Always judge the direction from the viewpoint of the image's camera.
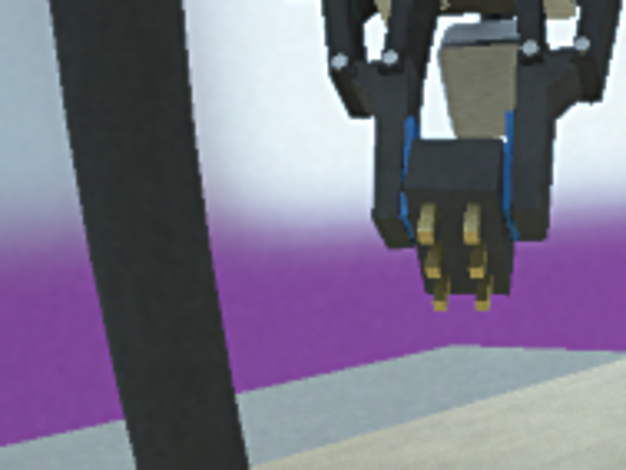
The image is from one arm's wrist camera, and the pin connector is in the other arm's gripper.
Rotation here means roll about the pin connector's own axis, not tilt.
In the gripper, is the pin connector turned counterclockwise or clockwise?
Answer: Clockwise
